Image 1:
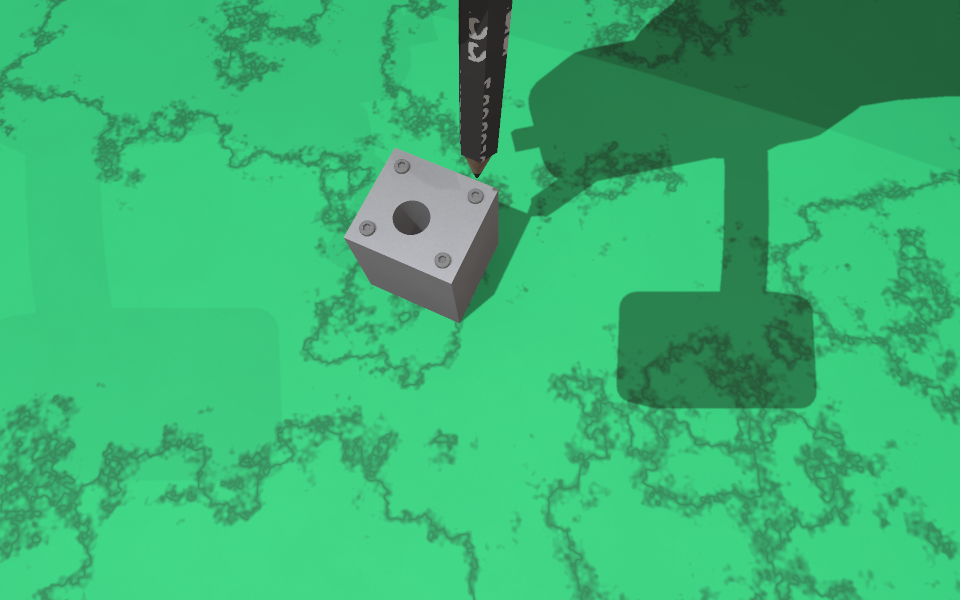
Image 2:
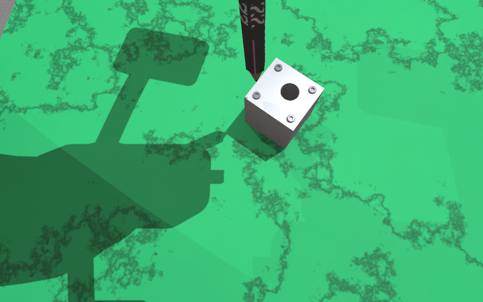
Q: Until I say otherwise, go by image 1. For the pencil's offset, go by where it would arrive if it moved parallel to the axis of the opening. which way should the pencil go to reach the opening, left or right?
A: left
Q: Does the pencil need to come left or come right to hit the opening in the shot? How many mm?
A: Left, 21 mm
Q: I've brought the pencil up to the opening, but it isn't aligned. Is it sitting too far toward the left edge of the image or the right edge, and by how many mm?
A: The right edge, 21 mm
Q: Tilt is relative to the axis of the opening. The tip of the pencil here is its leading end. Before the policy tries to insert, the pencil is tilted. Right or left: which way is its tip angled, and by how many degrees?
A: Left, 3 degrees
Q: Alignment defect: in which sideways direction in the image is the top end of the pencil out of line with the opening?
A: Right
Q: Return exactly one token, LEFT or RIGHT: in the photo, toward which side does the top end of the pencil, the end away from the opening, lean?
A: RIGHT
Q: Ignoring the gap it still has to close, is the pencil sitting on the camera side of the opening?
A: No
